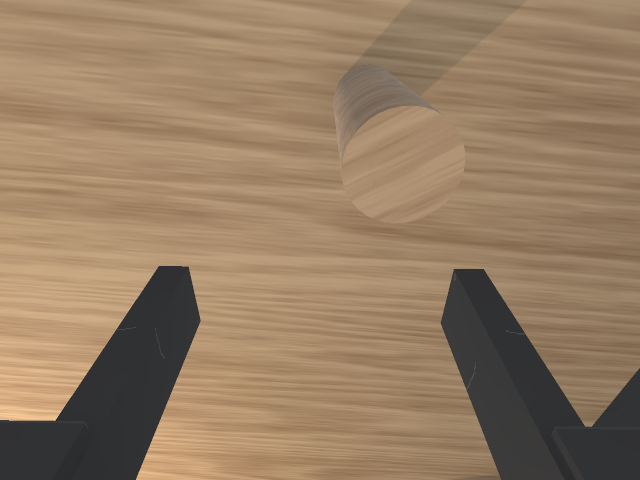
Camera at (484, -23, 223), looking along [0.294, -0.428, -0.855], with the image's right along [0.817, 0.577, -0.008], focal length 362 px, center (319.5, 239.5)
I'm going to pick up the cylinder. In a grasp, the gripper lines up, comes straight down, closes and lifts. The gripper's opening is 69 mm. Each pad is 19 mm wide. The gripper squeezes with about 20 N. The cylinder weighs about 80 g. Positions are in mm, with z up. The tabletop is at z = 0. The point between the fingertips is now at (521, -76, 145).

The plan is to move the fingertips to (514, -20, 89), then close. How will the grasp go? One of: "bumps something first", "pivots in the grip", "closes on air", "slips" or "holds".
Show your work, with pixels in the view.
Open fingertips: (298, 68) and (502, 70)
Their height above the table: 89 mm
Way in: clear.
The fingers overlap it by 25 mm from their tips.
They meet a corner or a slope.
That's too steep for friction to hold.
Answer: slips

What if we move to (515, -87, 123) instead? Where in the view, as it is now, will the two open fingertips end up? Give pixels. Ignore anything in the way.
(185, 263) and (389, 265)

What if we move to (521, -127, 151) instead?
(122, 403) and (335, 406)
